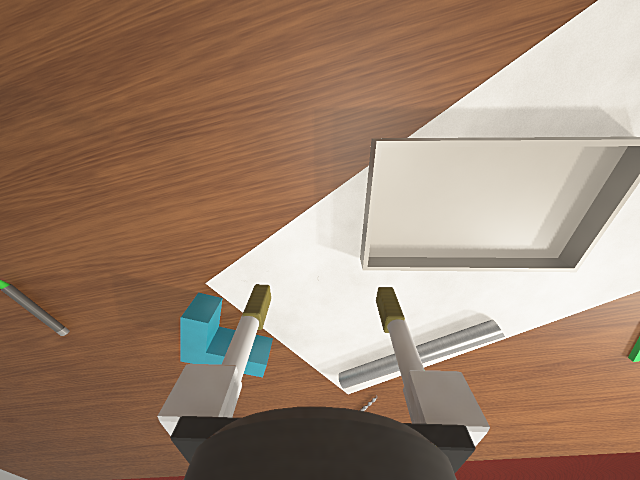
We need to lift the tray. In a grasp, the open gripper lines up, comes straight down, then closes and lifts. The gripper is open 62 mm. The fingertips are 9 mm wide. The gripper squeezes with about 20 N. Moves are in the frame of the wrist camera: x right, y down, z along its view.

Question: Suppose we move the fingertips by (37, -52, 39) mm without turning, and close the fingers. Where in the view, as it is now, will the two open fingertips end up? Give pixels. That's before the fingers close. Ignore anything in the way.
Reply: (330, 211) and (412, 212)

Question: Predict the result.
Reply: The fingers miss it, and close on air.

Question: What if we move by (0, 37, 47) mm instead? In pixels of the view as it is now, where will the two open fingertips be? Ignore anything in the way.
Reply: (283, 324) and (361, 326)

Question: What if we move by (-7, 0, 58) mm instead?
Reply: (277, 275) and (350, 277)

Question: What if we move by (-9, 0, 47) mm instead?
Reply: (272, 278) and (349, 279)

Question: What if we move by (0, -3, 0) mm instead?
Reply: (270, 287) and (376, 289)
